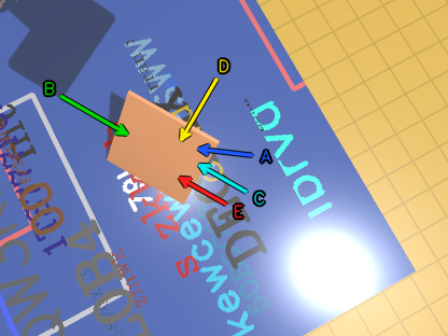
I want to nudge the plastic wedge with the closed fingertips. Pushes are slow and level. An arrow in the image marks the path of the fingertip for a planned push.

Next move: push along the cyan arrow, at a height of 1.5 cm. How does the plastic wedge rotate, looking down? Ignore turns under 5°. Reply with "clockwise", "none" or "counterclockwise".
none
